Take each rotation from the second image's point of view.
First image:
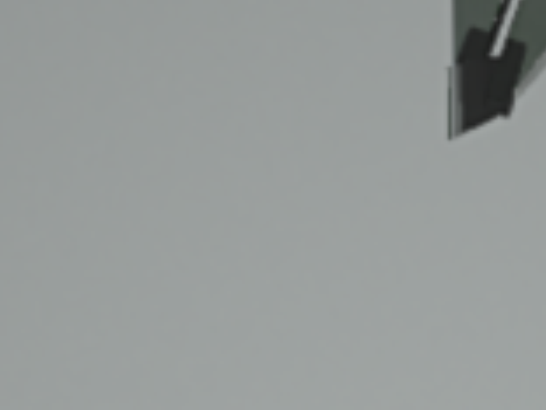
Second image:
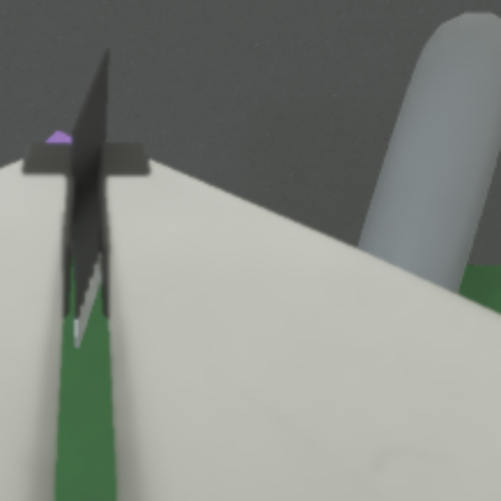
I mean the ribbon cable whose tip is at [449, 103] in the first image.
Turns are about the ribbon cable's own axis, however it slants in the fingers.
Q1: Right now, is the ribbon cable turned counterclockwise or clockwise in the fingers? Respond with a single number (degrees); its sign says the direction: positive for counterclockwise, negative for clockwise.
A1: -16
